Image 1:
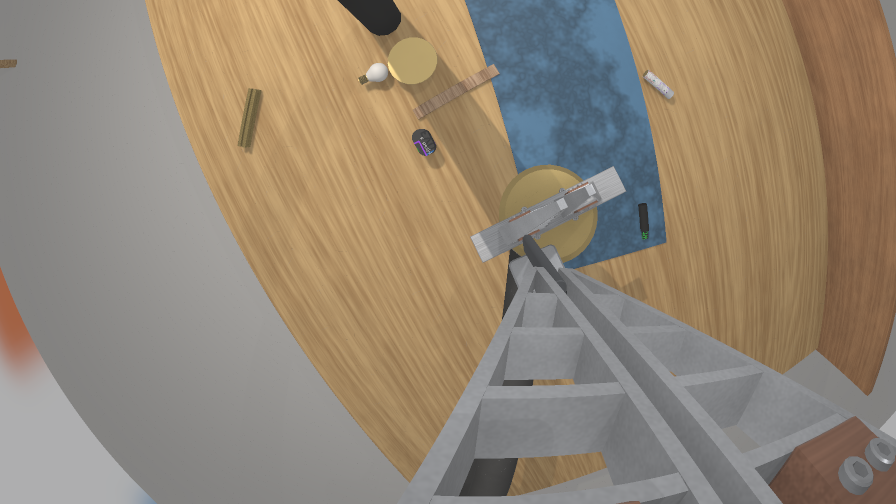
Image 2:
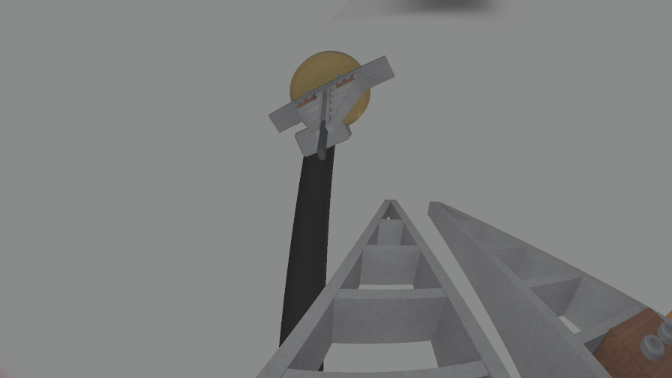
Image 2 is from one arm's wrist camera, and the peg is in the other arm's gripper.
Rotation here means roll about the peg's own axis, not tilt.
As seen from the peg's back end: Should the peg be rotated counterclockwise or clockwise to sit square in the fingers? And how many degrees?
Clockwise, 13 degrees
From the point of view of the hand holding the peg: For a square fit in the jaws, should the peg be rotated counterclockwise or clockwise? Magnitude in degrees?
Clockwise, 13 degrees
